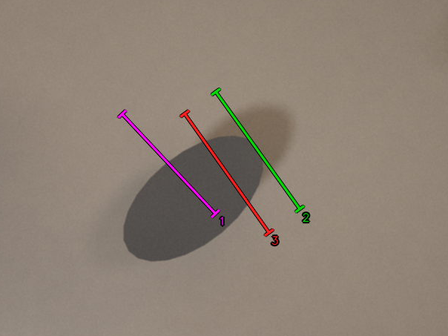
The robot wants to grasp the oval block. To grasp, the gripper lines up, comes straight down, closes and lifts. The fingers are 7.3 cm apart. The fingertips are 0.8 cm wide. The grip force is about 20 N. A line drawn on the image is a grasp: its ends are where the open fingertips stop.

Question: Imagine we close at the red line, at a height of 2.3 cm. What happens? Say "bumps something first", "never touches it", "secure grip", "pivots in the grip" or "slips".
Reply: secure grip
